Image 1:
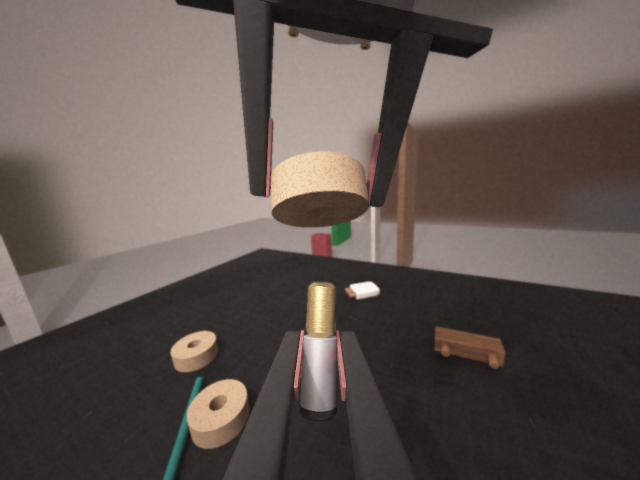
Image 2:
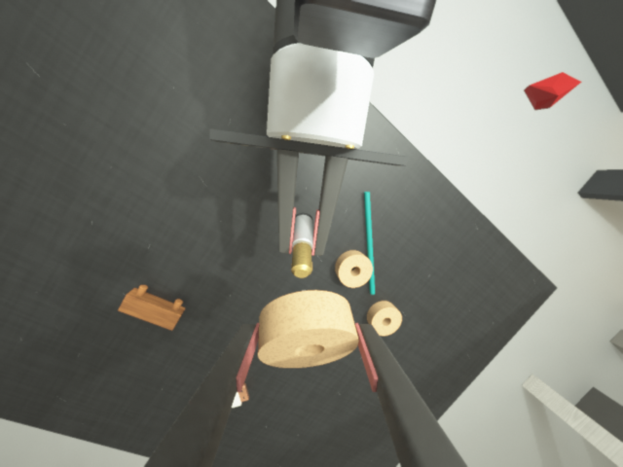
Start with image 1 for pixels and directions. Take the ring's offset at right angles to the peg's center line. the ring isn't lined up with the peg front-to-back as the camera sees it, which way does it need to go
back, away from the camera
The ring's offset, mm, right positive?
-2 mm
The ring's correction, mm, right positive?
2 mm
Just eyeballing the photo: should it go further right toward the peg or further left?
It should go further right.
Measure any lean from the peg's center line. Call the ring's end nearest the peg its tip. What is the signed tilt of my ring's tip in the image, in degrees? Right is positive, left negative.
6.8°
